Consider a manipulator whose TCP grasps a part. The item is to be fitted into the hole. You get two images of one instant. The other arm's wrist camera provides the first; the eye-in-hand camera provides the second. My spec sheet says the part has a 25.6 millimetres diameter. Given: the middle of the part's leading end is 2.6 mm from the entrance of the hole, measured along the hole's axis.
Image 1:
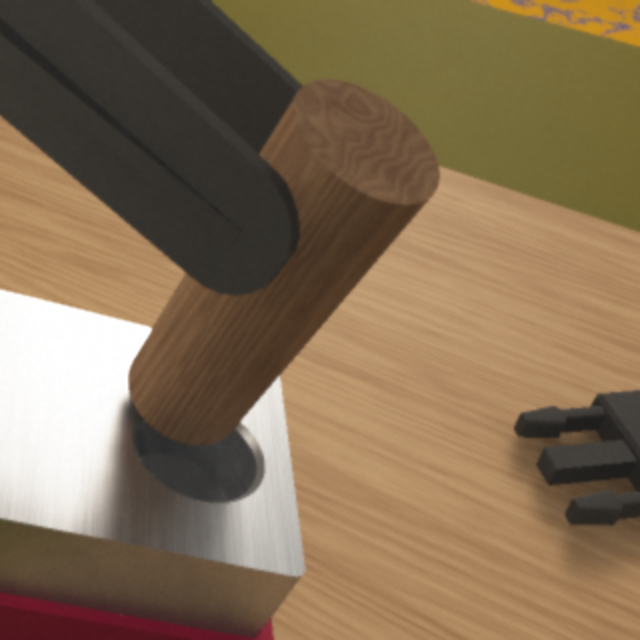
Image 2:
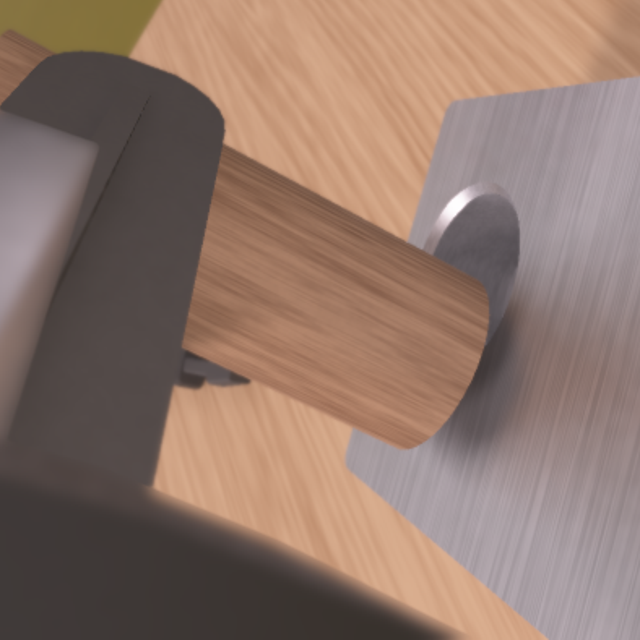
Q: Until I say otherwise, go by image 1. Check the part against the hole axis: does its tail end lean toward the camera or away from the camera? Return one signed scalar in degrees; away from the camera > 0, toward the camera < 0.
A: -8
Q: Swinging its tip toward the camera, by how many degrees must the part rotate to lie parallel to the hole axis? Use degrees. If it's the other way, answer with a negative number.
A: 8
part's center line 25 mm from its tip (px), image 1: [238, 318]
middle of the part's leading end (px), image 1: [184, 392]
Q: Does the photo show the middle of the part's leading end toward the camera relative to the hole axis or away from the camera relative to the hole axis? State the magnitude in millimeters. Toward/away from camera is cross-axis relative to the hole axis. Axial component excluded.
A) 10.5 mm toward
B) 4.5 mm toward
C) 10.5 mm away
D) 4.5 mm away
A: C
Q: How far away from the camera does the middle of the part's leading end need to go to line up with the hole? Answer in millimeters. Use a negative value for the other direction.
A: -10.5
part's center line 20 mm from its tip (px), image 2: [309, 298]
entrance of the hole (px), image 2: [460, 275]
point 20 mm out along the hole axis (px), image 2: [337, 237]
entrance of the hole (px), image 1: [199, 448]
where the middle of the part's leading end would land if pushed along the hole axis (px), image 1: [180, 401]
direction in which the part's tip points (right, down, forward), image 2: [0.85, 0.47, 0.25]
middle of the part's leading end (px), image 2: [433, 360]
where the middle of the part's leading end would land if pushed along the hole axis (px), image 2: [449, 365]
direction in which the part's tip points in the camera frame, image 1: [-0.38, 0.48, 0.79]
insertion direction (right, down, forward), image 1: [-0.31, 0.64, 0.70]
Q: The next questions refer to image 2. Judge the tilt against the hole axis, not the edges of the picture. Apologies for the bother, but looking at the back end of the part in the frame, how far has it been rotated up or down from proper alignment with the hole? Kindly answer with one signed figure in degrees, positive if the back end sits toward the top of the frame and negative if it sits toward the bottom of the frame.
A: +10°
